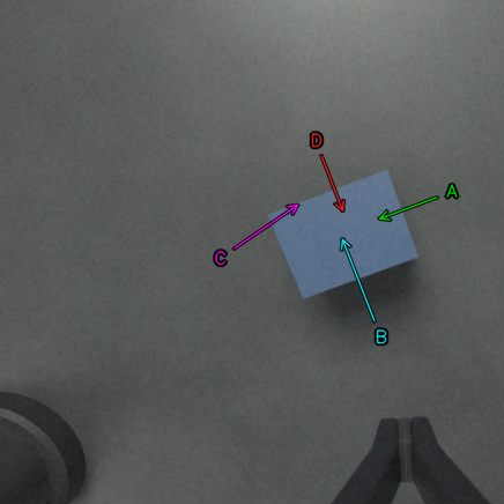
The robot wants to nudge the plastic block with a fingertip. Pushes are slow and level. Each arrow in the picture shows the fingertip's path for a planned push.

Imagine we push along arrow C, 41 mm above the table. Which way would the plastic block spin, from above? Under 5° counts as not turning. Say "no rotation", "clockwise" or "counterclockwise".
clockwise
